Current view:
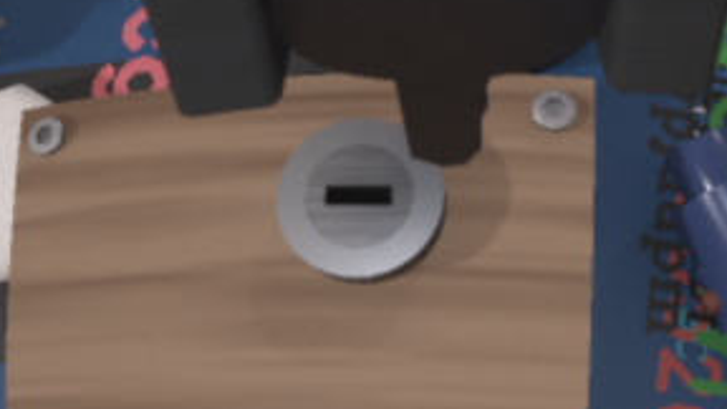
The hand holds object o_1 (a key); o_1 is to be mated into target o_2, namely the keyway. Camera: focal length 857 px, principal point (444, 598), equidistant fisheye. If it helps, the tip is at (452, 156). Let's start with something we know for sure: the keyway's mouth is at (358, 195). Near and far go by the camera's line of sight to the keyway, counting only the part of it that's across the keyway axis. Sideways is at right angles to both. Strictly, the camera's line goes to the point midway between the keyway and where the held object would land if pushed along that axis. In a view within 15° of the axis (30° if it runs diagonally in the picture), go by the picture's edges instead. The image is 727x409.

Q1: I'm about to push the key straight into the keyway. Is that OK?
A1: Not yet. Swing the key's tail end 2 degrees to the left and 3 degrees nearer to the camera, pivoting on its tip. Twist it 4 degrees clockwise, as seen from its tail end. Move the key 11.4 mm to the left and 6.0 mm further from the camera. Then push it straight in.
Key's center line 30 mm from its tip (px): (441, 11)
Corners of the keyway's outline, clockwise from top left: (325, 186), (393, 185), (392, 205), (324, 206)
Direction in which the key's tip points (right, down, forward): [0.03, -0.15, 0.99]
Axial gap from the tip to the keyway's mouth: 21.2 mm
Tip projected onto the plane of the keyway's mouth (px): (460, 204)
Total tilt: 4 degrees
